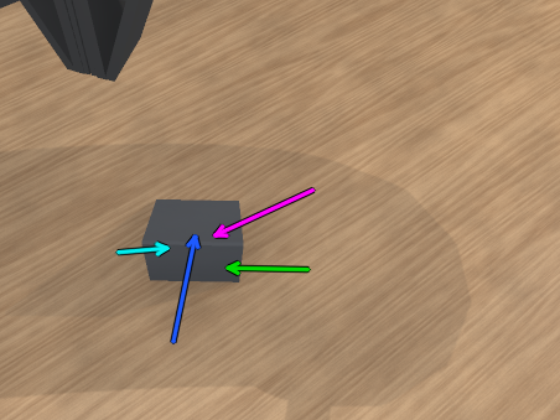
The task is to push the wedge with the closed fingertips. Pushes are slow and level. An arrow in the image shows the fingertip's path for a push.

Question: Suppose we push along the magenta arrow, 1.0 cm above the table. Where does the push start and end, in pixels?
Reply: From [312, 190] to [215, 235]

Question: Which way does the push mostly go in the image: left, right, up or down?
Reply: left

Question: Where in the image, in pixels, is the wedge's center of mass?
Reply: [195, 239]

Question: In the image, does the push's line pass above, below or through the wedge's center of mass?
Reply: Through it

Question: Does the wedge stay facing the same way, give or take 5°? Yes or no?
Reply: Yes
